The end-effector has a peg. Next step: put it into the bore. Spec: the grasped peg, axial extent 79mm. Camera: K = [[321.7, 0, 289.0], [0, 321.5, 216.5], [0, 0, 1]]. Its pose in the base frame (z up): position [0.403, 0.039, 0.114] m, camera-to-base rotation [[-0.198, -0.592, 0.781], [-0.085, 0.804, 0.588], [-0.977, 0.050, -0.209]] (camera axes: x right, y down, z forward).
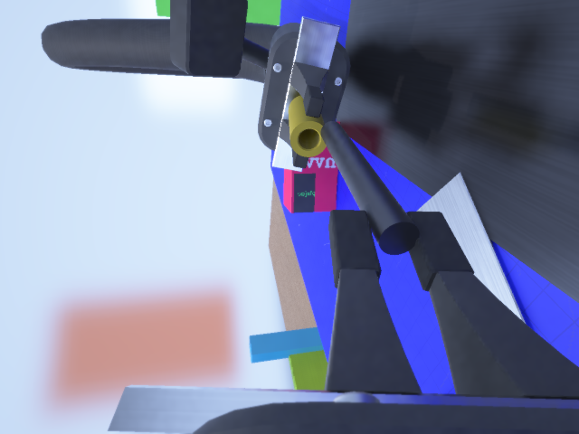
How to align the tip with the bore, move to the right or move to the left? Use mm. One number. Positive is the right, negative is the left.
-10.7
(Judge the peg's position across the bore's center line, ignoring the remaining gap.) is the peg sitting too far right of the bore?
yes
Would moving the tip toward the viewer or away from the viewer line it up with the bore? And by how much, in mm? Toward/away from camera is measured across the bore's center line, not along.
away, 5.7 mm
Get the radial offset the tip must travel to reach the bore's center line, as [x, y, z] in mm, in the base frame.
[1.4, 9.3, 7.7]
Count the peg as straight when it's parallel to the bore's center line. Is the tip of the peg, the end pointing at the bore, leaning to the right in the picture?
No
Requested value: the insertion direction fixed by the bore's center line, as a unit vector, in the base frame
[0.98, 0.00, -0.17]
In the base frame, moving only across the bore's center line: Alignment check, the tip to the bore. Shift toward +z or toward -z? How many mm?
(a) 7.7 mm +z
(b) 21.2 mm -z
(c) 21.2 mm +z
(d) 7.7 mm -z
a
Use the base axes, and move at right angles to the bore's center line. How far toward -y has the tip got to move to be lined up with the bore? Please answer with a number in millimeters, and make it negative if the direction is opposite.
-9.3
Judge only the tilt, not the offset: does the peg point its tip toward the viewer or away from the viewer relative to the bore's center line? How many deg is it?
away, 3 deg
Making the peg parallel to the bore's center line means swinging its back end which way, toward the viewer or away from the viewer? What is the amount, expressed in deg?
away, 3 deg
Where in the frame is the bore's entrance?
(309, 139)
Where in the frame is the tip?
(331, 131)
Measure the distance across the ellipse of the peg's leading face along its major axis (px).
22 px
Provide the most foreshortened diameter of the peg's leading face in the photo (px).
20 px
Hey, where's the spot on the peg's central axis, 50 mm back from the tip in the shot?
(363, 182)
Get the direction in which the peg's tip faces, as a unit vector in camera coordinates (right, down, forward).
[-0.09, -0.54, 0.84]
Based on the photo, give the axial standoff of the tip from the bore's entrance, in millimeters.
12.0 mm
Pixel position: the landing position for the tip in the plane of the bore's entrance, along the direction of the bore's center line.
(328, 122)
